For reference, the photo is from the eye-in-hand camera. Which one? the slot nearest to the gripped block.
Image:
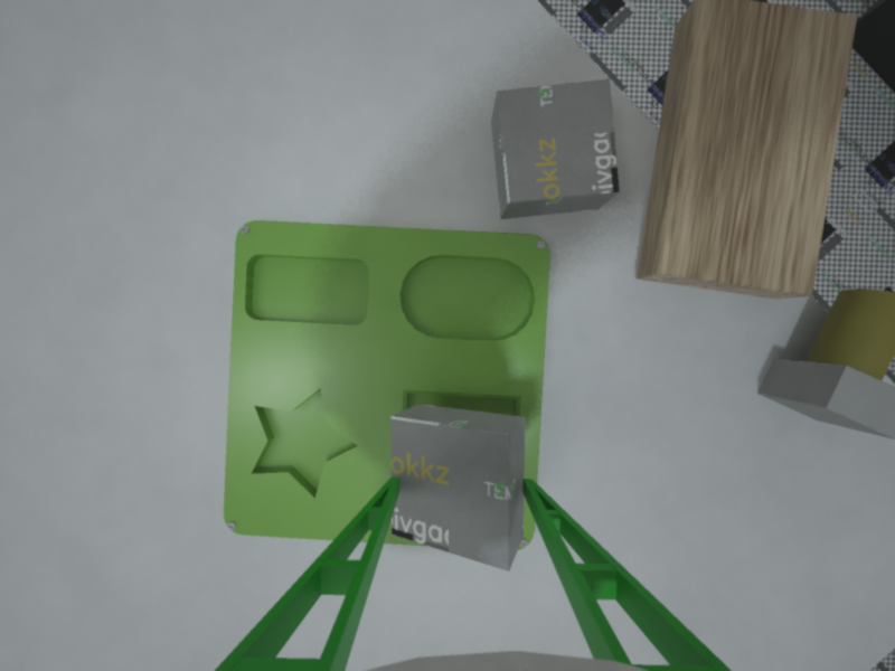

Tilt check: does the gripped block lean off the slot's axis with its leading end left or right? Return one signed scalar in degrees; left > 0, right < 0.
-25
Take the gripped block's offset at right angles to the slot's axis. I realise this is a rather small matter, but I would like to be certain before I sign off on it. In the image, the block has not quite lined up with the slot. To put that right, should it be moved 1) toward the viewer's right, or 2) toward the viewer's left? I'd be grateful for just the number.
2
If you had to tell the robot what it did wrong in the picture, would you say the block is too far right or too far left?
I'd say it's too far right.
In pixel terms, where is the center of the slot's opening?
[458, 451]
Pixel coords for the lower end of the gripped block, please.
[468, 465]
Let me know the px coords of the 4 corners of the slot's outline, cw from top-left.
[407, 393], [516, 399], [510, 509], [401, 502]
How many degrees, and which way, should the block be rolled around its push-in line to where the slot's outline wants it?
3° clockwise.
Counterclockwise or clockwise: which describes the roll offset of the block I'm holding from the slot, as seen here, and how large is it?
Counterclockwise, 3°.
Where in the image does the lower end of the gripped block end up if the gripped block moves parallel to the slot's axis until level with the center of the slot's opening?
[466, 451]
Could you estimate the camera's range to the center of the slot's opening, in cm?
18.5 cm
